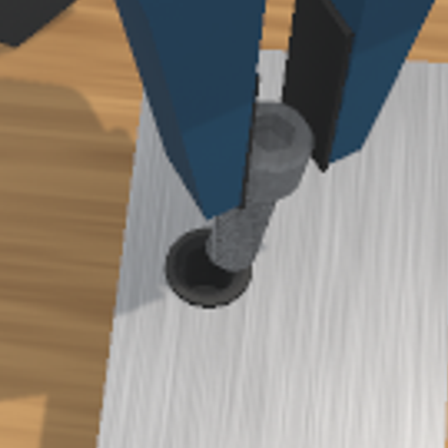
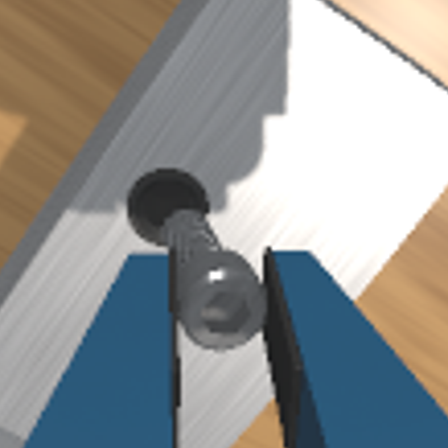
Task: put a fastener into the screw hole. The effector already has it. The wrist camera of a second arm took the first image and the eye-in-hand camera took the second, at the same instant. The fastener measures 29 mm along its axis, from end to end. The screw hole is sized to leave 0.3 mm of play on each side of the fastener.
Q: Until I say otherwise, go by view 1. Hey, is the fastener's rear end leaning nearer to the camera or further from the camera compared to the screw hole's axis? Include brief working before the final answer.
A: If it were straight, the fastener would be seen about 29° from end-on
It's seen about 36° from end-on
Its rear end leans 36 - 29 = 7° further from the camera, so its tip points nearer to the camera
Final answer: further
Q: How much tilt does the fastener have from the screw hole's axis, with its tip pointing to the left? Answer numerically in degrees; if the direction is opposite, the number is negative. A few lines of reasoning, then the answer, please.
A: Tip at (231, 250)
20 mm back along its center line: (257, 172)
If it were straight, that would be at (239, 183)
The difference has a component of 16.9 px to the right
At about 7.02 px/mm, that's 16.9 / 7.02 = 2.4 mm
Its rear end leans asin(2.4 / 20) = 7° that way, so its tip points to the left
Final answer: 7
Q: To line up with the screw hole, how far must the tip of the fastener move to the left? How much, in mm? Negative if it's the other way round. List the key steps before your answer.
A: Tip at (231, 250), screw hole at (209, 265)
Gap along the axis ≈ 5.1 mm
Pushed straight in, it lands at (229, 266)
Its miss has a component of 20.6 px to the right
Scale that way ≈ 6.38 px/mm
Offset = 20.6 / 6.38 = 3.2 mm
Final answer: 3.2
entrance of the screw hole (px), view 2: (167, 209)
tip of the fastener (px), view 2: (185, 230)
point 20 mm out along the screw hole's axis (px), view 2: (169, 262)
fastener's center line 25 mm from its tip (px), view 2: (219, 299)
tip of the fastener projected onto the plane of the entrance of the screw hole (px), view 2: (184, 218)
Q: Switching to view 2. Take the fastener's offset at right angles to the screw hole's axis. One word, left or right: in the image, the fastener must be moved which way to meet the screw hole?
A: left
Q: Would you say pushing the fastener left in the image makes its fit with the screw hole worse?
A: No
